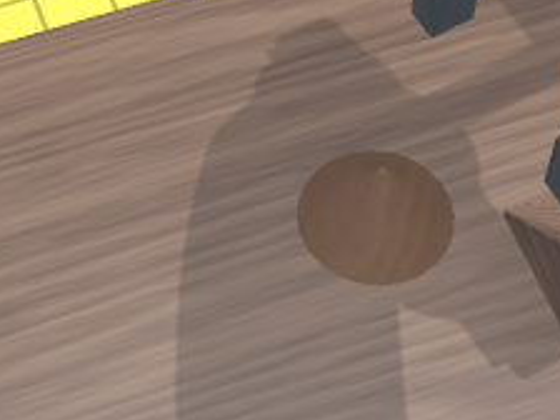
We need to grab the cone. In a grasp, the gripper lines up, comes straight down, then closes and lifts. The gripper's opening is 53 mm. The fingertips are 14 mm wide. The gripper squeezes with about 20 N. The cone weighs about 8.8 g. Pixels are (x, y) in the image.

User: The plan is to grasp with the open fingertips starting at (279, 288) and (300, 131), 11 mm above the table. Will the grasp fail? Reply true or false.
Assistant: true
